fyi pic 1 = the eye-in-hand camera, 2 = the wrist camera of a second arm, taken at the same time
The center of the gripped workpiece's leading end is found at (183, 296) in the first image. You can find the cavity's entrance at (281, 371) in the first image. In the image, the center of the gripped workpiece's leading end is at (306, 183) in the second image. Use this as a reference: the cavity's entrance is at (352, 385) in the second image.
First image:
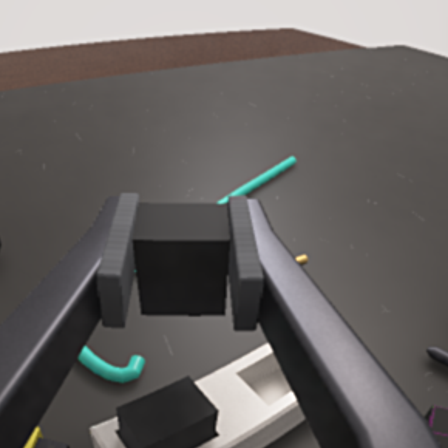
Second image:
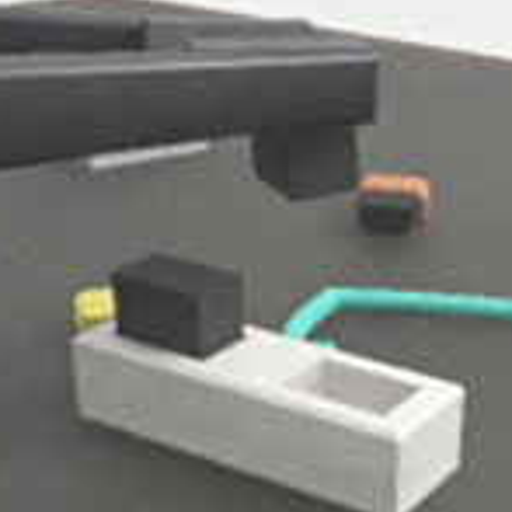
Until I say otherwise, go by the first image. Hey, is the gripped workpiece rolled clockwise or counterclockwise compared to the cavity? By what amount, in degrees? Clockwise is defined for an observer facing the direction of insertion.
34 deg clockwise

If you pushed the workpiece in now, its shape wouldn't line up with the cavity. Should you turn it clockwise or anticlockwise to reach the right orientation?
Turn it anticlockwise.

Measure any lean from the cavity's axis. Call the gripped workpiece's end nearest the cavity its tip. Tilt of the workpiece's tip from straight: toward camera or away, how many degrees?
Away, 6°

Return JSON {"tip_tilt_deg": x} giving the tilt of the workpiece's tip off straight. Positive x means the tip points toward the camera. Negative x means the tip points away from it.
{"tip_tilt_deg": -6}

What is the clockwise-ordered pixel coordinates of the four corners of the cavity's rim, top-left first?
(235, 372), (291, 340), (325, 368), (268, 406)

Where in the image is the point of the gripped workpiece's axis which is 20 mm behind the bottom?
(182, 254)

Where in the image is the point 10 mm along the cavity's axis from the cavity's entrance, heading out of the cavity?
(285, 356)

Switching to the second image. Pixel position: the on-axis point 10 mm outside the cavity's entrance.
(352, 347)

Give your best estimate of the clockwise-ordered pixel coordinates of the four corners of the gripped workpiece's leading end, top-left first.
(254, 176), (317, 165), (360, 190), (294, 203)

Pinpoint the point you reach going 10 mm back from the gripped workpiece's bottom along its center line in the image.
(302, 143)

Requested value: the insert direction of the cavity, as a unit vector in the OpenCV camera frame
[-0.06, 0.87, 0.49]

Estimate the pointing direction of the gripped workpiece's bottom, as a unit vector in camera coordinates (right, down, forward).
[0.04, 0.87, 0.49]

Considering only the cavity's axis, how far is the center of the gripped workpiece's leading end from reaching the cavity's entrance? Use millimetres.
37.8 mm

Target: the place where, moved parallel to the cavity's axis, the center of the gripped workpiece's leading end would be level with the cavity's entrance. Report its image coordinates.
(306, 323)

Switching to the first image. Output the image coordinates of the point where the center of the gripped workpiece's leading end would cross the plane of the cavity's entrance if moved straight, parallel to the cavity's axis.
(180, 363)
